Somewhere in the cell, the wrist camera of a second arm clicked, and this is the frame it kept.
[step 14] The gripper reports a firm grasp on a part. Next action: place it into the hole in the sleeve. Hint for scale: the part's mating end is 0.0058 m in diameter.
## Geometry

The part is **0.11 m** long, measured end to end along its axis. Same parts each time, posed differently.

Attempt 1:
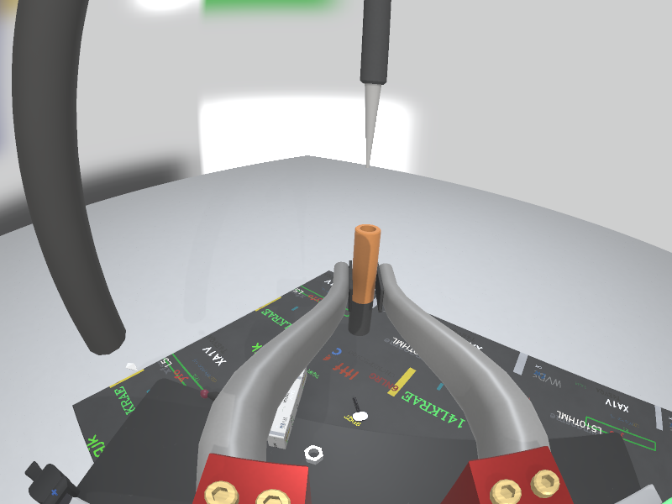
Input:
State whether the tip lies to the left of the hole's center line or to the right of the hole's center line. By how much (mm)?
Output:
left, 1.9 mm
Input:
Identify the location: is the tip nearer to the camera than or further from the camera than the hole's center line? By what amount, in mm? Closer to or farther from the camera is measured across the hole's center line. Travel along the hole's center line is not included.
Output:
further, 2.4 mm
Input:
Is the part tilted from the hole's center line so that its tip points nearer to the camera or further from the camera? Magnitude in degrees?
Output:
further, 3°
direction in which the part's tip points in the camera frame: [-0.04, 0.87, 0.49]

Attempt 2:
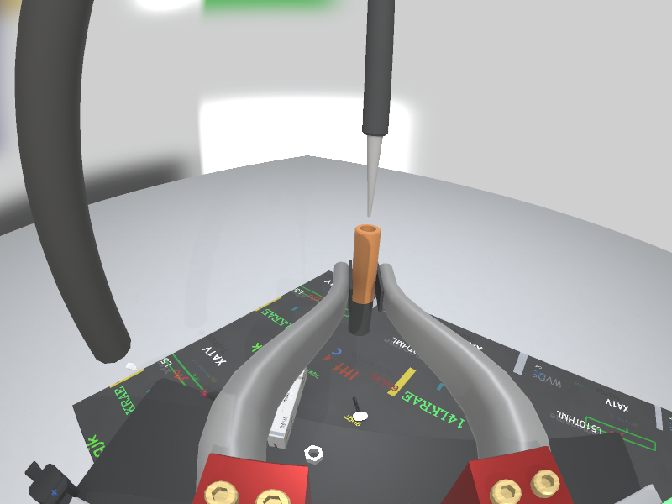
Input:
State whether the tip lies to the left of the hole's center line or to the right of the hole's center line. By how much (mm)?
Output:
0.0 mm
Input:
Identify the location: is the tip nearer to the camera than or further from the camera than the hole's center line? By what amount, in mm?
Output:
0.0 mm
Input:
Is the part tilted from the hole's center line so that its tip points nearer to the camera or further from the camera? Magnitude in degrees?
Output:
0°
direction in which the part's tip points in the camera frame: [-0.03, 0.89, 0.45]

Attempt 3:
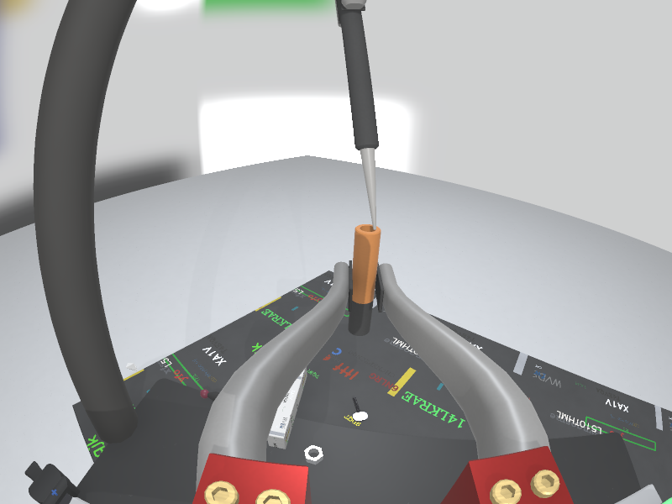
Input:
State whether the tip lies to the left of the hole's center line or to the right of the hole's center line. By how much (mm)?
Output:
right, 2.6 mm
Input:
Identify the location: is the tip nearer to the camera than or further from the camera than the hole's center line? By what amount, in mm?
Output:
nearer, 1.3 mm
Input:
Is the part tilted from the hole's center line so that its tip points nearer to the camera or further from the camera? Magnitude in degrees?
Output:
nearer, 18°
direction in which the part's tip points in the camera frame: [0.09, 0.99, 0.13]

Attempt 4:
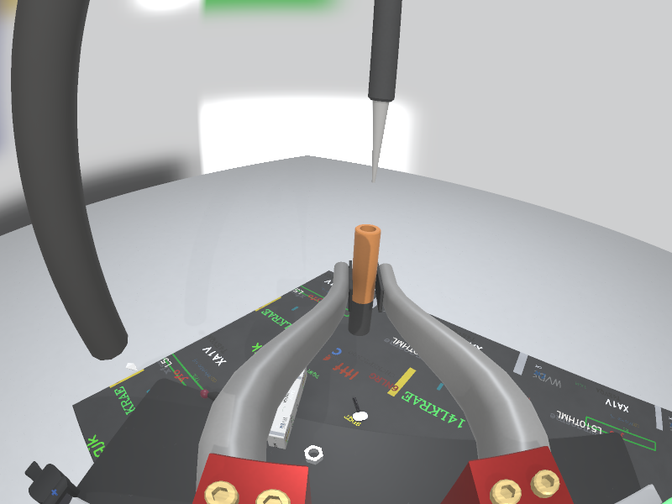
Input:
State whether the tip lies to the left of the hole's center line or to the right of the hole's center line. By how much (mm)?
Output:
right, 0.6 mm
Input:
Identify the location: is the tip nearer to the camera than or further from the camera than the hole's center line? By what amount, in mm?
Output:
further, 3.6 mm
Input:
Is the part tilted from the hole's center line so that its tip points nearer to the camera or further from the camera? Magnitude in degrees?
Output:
further, 5°
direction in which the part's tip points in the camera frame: [-0.05, 0.85, 0.53]

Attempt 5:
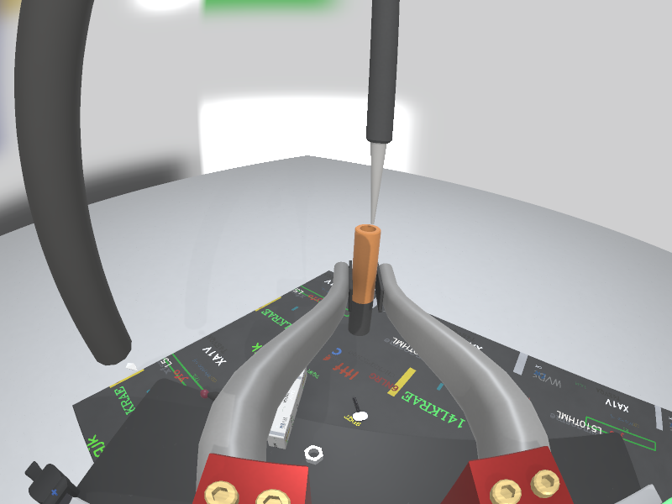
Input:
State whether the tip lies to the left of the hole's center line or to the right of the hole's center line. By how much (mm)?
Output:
right, 1.5 mm
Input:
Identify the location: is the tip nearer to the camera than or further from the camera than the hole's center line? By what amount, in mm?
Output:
nearer, 1.3 mm
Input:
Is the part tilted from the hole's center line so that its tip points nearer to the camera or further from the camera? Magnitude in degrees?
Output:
0°
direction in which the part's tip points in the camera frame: [-0.03, 0.89, 0.45]

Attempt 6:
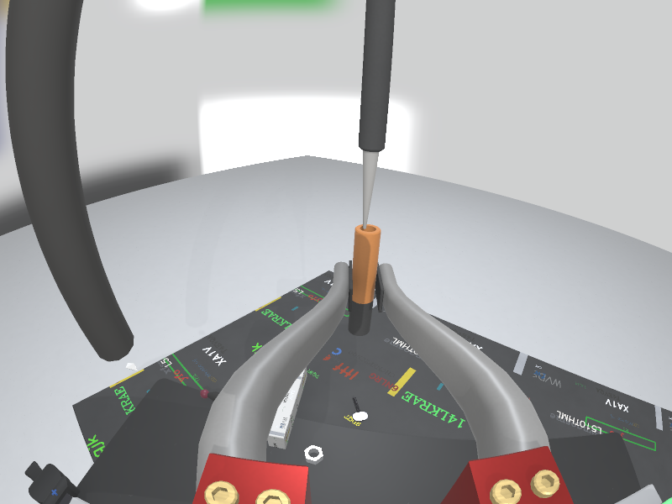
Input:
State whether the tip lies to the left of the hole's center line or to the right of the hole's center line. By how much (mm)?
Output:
left, 1.4 mm
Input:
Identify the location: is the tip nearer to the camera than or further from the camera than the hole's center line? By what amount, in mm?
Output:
nearer, 0.4 mm
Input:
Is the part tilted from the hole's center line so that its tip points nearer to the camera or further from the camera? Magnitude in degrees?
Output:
further, 5°
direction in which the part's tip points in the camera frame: [-0.04, 0.85, 0.53]

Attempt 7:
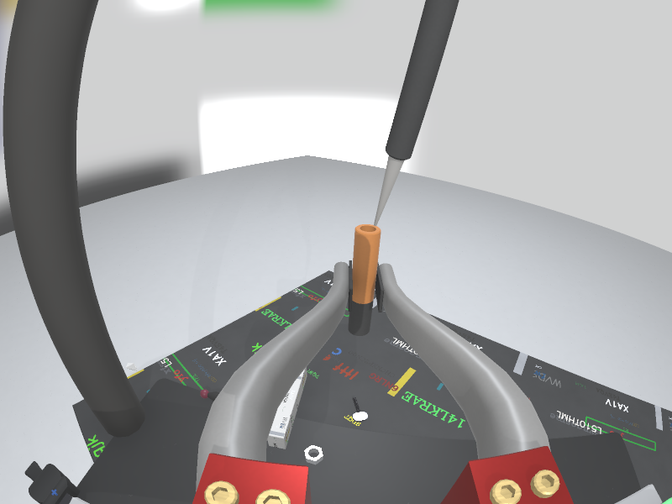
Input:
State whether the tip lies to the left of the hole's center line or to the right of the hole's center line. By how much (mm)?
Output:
right, 2.6 mm
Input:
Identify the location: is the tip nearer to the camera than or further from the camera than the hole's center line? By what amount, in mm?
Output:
further, 2.8 mm
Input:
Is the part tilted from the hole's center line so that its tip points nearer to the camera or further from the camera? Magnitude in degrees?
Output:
further, 15°
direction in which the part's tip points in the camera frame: [-0.18, 0.72, 0.67]

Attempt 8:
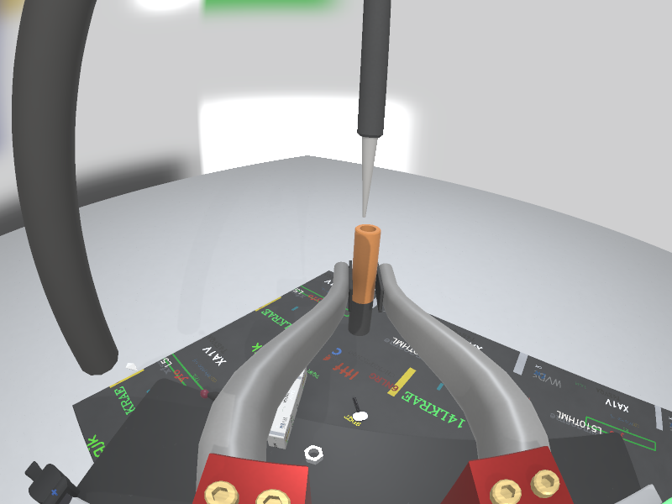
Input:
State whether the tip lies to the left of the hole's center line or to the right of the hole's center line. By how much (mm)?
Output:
left, 1.9 mm
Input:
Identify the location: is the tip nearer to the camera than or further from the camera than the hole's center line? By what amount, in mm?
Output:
further, 0.7 mm
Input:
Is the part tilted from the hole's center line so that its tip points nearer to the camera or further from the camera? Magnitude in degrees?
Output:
further, 1°
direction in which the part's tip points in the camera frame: [-0.04, 0.88, 0.47]
